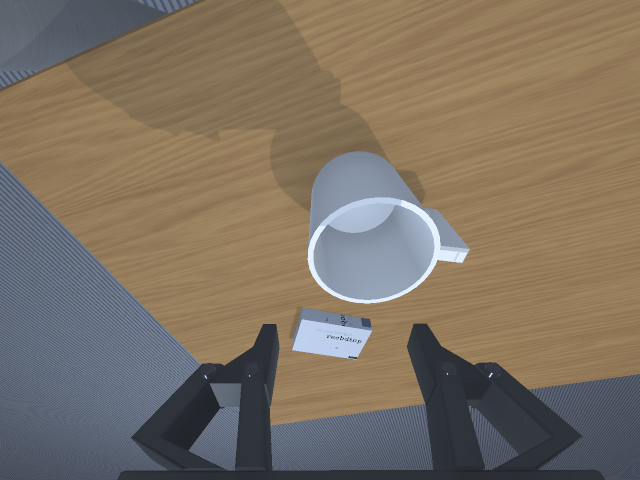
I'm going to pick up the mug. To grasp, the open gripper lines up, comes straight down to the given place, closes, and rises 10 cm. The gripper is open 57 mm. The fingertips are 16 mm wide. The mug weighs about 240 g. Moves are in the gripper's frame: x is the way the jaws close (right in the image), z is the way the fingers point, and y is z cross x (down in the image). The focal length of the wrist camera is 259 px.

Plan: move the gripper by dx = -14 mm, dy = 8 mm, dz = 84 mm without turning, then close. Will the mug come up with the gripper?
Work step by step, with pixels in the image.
Open fingertips: (275, 242) and (354, 242)
Their height above the table: 68 mm
Way in: clear.
The fingers overlap it by 26 mm from their tips.
Width at the pads: 6 mm
Once gripped, the pads press on it head-on.
Weight: about 240 g
Center of mass: (368, 217), 44 mm horizontally from the middle of where it's gripped
The pads can hold that.
Answer: Yes

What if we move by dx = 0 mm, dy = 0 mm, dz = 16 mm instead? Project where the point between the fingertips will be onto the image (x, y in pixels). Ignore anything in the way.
(341, 307)

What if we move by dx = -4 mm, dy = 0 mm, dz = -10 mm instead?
(336, 357)

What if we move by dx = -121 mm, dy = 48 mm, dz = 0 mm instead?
(115, 393)

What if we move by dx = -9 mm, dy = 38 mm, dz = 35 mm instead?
(321, 325)
